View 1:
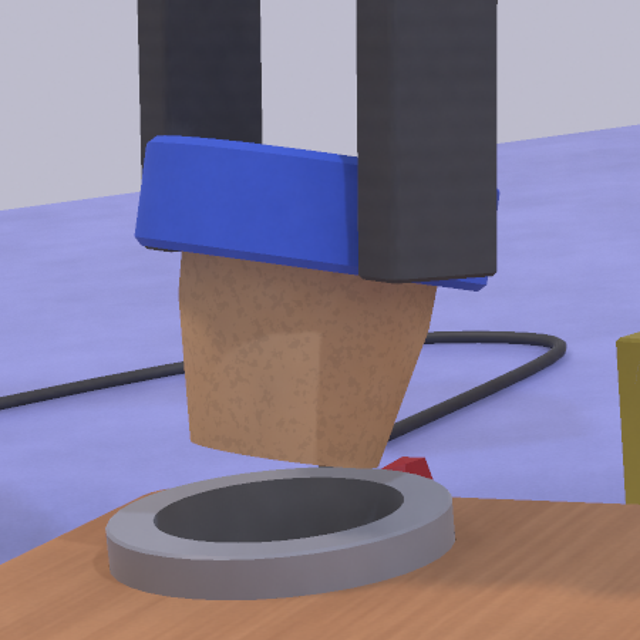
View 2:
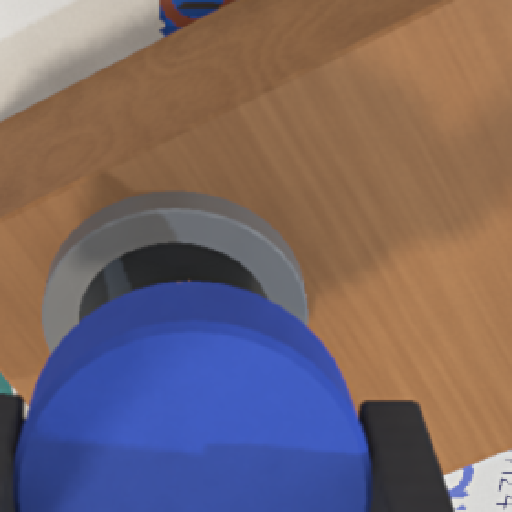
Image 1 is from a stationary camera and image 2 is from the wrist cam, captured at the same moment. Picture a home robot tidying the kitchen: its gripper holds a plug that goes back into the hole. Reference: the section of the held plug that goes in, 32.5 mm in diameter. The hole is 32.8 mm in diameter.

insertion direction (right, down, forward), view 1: [0.08, 0.97, 0.21]
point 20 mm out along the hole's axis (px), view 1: (264, 357)
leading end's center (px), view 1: (284, 453)
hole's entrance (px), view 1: (278, 508)
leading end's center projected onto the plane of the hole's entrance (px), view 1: (289, 510)
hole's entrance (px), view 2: (174, 322)
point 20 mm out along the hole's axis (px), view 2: (174, 411)
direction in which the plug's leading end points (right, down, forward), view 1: [-0.14, 0.99, 0.07]
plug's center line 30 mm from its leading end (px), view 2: (191, 459)
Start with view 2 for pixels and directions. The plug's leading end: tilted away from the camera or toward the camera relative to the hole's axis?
away
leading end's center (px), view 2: (188, 352)
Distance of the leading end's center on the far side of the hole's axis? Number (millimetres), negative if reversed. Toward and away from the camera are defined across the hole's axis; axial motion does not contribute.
0
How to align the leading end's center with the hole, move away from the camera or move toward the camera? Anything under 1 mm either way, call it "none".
none
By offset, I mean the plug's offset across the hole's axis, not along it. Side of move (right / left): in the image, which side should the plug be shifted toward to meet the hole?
Left
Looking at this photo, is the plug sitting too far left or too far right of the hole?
It's sitting too far right.
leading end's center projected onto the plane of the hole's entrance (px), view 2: (187, 320)
